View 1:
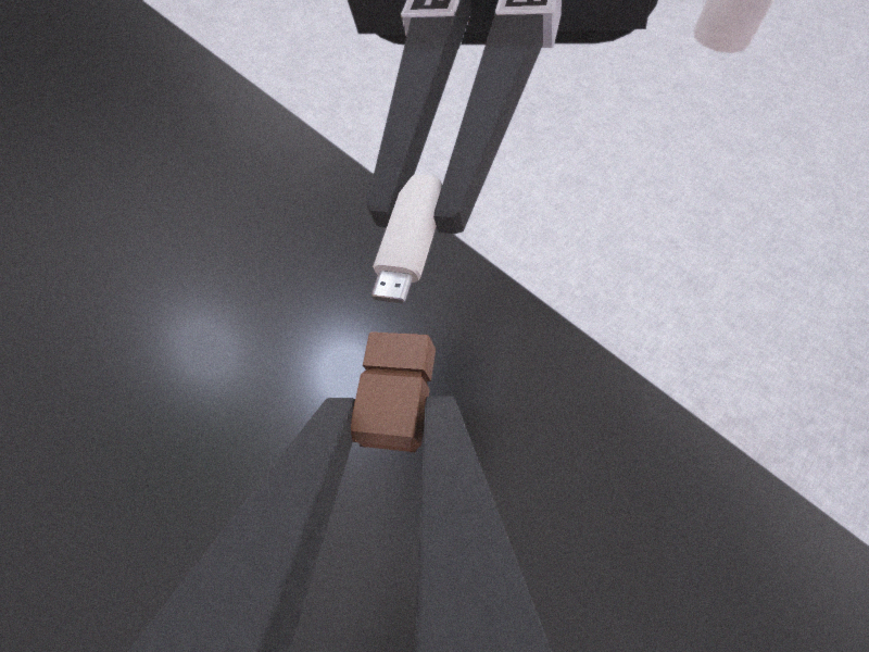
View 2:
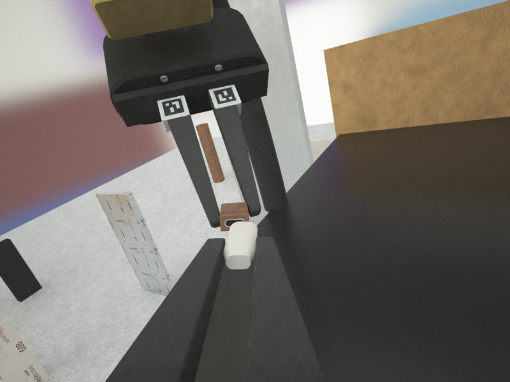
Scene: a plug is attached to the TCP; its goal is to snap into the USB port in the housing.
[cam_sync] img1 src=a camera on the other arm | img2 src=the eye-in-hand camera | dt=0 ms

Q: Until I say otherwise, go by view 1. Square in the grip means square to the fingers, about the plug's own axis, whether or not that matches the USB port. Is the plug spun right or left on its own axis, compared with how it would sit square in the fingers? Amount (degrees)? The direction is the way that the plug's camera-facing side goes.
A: 0.0 deg
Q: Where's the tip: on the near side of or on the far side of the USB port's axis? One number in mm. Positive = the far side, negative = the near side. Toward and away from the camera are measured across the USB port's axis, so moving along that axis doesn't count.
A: -0.8
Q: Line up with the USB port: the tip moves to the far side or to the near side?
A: Far side
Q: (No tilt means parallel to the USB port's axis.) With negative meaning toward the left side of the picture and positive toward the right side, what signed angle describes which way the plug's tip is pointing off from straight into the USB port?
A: -6.3°
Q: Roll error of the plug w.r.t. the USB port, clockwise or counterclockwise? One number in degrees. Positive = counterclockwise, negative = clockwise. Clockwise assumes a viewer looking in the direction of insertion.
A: 0.0
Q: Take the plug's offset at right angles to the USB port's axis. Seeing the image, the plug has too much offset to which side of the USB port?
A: The left
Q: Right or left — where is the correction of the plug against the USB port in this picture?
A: Right
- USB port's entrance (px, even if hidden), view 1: [403, 339]
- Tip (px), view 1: [387, 299]
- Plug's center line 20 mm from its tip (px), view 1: [410, 229]
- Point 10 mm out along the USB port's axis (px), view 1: [410, 300]
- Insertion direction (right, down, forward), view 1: [-0.14, 0.91, -0.39]
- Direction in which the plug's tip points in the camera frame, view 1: [-0.25, 0.88, -0.41]
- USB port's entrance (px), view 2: [234, 222]
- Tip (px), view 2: [244, 223]
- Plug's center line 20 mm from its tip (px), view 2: [241, 242]
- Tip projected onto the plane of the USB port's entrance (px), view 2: [244, 217]
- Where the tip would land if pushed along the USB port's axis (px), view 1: [380, 334]
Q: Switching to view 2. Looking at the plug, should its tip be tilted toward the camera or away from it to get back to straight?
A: away
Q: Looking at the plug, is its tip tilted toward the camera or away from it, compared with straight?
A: toward
